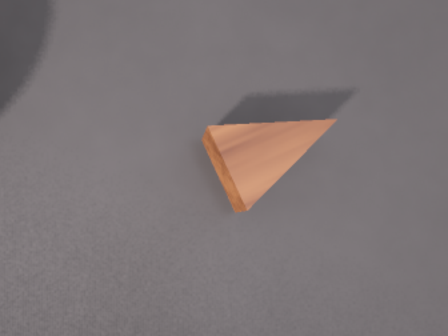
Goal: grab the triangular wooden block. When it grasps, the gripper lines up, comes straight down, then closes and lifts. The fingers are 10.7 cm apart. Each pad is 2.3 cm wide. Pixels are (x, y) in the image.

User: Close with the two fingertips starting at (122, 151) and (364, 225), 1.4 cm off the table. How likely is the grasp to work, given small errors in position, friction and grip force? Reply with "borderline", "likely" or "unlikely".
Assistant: borderline
